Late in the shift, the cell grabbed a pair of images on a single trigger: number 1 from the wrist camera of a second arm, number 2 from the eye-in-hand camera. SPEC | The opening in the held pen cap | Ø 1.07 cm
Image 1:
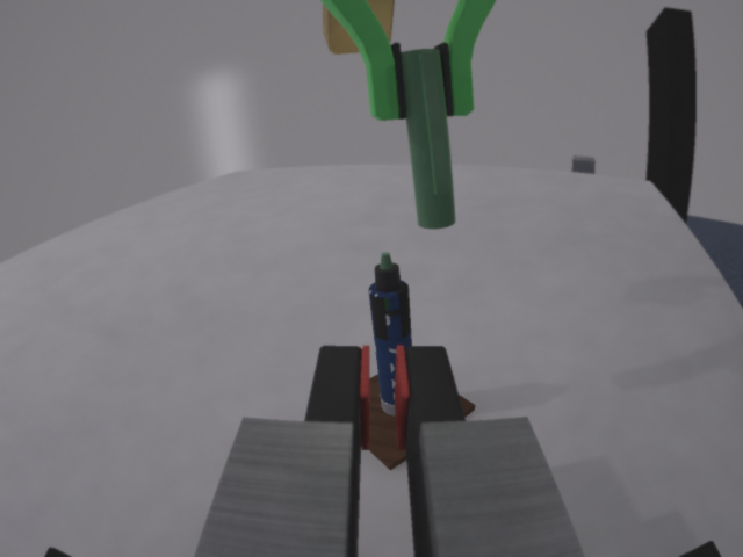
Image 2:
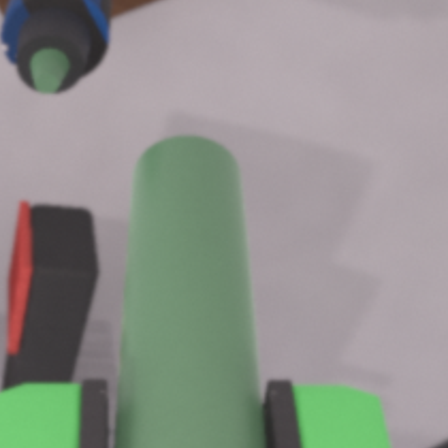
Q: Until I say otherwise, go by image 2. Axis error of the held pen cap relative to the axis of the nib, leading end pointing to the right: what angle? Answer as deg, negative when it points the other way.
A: +2.3
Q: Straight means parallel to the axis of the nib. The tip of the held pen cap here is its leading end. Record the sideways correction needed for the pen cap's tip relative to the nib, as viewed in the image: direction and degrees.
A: Left, 2.3°
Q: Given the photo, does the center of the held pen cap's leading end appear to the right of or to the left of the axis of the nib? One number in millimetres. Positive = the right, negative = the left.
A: +17.6
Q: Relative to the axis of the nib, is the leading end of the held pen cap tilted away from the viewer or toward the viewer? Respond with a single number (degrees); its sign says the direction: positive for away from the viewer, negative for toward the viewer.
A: +0.5
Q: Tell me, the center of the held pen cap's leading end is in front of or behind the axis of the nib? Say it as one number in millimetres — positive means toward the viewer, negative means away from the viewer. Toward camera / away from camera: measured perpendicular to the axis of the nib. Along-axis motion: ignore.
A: -6.8
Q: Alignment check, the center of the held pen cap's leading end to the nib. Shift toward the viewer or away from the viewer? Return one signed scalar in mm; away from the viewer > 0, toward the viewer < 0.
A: -6.8
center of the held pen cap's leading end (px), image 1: (436, 223)
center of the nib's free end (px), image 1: (385, 253)
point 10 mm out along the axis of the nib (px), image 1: (383, 227)
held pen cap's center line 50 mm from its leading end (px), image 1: (421, 75)
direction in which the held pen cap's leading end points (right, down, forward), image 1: [0.13, 0.90, 0.42]
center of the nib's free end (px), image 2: (46, 84)
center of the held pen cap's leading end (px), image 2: (187, 179)
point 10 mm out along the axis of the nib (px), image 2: (39, 124)
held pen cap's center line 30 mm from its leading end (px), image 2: (189, 361)
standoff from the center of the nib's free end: 11.0 mm
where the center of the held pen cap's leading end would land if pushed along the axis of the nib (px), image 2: (182, 132)
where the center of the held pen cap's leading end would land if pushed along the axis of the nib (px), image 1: (437, 252)
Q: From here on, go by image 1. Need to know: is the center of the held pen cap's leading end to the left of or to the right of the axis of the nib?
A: right
